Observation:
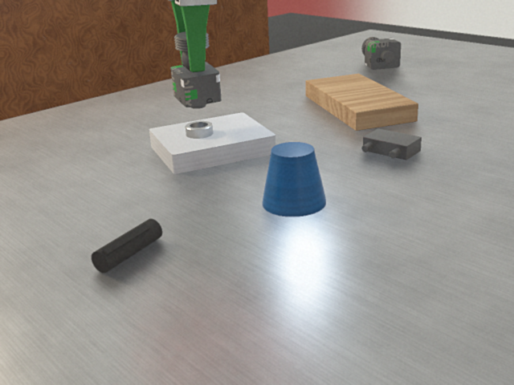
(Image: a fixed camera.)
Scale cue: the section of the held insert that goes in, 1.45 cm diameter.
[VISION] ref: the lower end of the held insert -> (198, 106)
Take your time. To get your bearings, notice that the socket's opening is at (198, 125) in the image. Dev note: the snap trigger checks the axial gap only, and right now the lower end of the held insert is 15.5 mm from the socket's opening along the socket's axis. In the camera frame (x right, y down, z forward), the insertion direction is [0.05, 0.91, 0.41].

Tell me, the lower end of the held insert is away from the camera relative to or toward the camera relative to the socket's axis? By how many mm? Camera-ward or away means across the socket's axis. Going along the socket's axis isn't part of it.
Can't tell exactly from this view: probably between 1 mm away and 14 mm away. I'd look again from closer, or from another side.
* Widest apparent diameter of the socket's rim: 19 px
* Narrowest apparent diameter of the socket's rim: 6 px
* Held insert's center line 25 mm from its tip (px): (195, 78)
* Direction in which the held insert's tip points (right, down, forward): [0.05, 0.89, 0.46]
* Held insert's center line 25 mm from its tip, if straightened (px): (195, 78)
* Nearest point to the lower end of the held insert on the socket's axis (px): (197, 108)
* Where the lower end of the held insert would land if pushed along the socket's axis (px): (199, 122)
